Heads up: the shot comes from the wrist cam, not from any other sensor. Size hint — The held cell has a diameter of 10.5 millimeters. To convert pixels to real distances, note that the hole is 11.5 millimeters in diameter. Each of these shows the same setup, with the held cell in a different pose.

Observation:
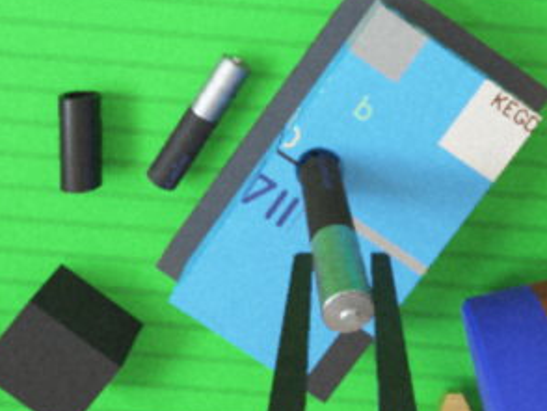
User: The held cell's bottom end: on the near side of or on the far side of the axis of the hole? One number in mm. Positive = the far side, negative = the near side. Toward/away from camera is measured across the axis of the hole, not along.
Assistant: 0.0
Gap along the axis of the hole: 1.9 mm

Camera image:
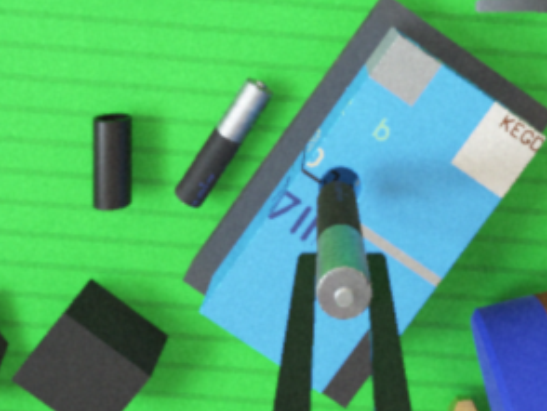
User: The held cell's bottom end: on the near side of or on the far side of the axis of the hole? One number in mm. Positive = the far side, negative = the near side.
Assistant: -1.3
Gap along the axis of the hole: 12.1 mm
